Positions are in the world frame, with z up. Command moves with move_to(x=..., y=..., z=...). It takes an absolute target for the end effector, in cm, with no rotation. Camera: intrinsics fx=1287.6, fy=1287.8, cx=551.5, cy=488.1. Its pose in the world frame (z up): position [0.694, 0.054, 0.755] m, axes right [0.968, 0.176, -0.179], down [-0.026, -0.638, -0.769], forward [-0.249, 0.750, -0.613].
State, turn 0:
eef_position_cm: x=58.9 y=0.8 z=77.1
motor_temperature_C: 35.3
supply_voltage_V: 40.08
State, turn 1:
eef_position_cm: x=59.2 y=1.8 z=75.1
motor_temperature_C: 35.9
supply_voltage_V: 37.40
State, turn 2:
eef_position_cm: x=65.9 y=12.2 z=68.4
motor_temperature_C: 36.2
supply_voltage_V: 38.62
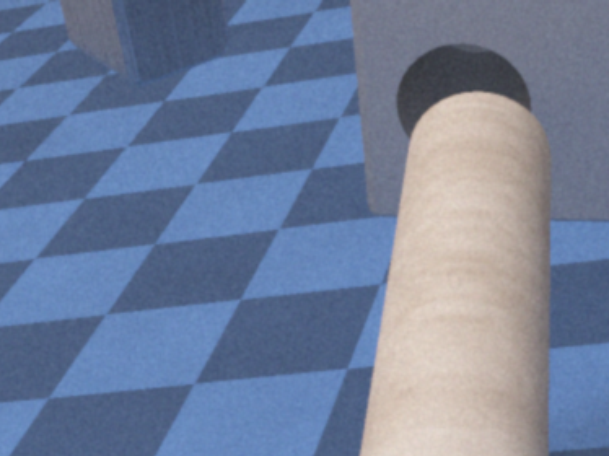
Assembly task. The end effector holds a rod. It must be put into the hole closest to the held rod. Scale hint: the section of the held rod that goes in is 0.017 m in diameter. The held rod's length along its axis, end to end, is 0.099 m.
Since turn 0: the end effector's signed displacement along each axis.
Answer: x=7.0 y=11.4 z=-8.7
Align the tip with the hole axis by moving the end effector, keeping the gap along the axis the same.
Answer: move_to(x=65.6, y=12.2, z=68.3)
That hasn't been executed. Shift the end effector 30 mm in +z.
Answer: move_to(x=65.9, y=12.2, z=71.4)
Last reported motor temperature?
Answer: 36.2 C
